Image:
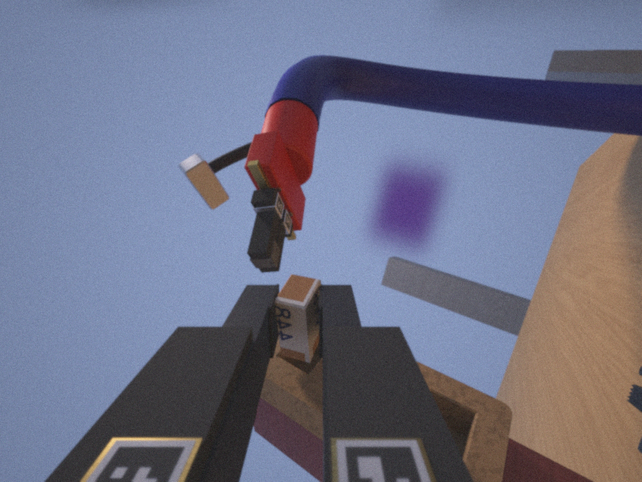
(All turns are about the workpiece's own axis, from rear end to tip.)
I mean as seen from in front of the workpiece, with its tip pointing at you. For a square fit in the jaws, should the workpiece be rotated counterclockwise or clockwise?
clockwise
